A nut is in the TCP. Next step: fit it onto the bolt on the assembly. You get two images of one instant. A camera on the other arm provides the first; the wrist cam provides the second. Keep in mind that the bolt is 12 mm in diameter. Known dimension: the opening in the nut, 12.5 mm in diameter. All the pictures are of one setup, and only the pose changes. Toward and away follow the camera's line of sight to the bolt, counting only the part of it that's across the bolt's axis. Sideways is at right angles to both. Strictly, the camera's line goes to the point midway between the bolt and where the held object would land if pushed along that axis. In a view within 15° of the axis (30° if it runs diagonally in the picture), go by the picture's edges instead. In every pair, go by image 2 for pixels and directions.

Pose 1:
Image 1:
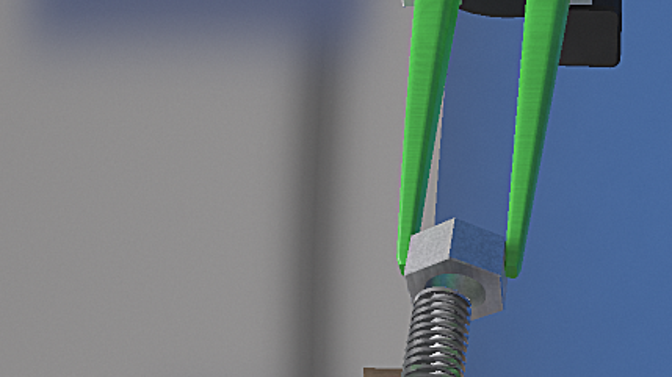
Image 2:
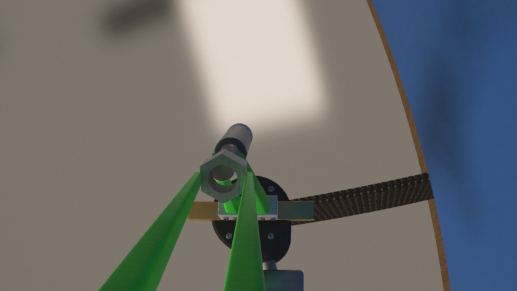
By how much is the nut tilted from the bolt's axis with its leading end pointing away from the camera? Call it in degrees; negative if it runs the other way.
0
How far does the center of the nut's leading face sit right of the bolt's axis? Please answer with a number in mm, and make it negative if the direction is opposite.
2.2
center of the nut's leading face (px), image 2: [225, 172]

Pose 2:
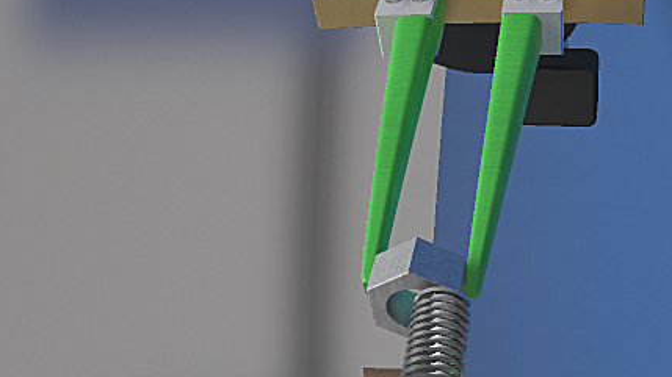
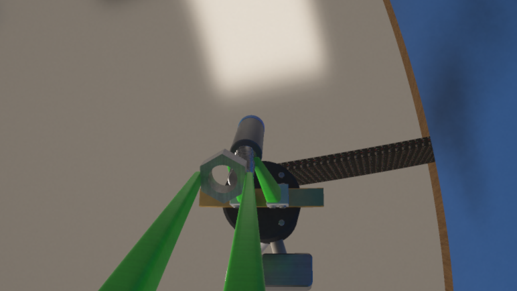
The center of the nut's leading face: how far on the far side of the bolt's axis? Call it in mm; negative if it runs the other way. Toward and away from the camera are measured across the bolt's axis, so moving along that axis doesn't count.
-2.4
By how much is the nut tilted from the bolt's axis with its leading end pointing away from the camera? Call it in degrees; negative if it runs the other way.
6
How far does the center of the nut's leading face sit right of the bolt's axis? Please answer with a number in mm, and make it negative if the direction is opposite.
-7.4
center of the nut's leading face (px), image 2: [225, 172]

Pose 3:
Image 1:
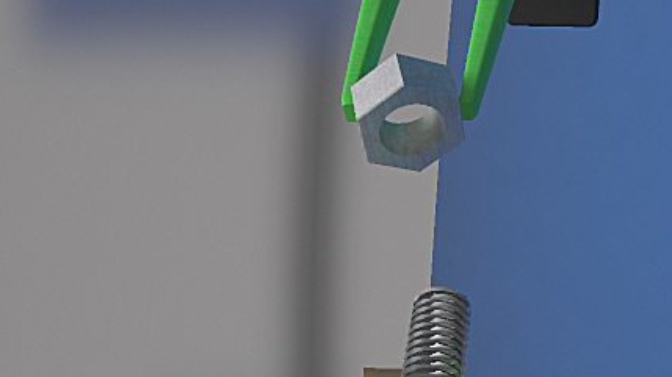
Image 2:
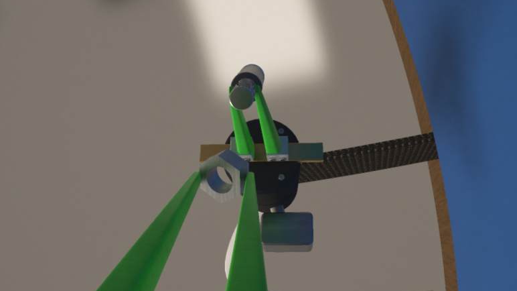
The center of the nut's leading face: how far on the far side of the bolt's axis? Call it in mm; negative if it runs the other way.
29.5
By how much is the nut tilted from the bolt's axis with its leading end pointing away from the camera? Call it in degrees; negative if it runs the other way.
-7
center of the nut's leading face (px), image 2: [229, 171]

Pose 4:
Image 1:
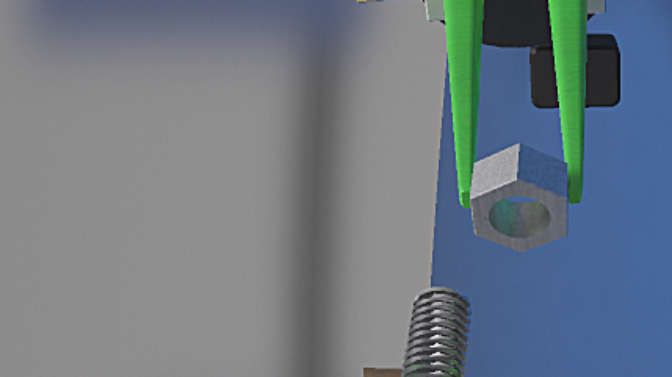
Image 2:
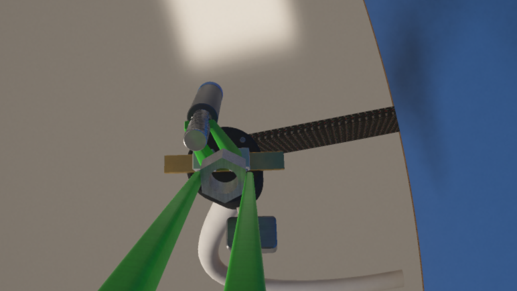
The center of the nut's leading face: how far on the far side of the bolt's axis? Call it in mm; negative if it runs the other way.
4.7
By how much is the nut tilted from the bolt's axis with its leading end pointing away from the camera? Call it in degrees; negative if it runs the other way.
0
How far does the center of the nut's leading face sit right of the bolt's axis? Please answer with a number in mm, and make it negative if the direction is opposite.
16.2
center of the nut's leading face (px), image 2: [224, 170]

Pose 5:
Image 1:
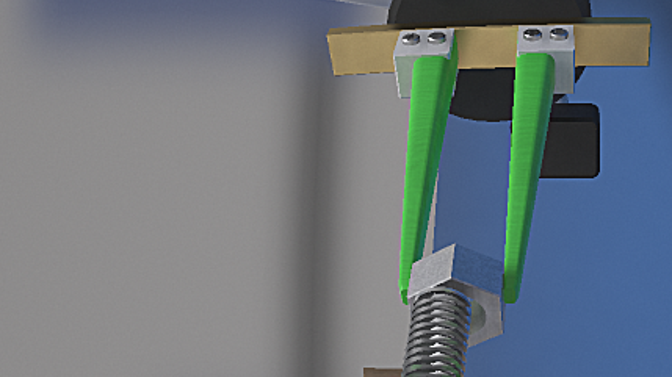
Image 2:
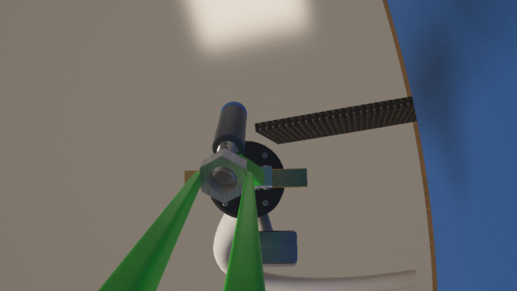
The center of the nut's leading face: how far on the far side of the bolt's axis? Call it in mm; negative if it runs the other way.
-6.7
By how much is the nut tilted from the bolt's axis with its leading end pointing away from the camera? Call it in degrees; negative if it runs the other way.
7
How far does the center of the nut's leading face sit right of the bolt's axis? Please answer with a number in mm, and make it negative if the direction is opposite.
0.5
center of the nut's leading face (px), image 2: [225, 171]
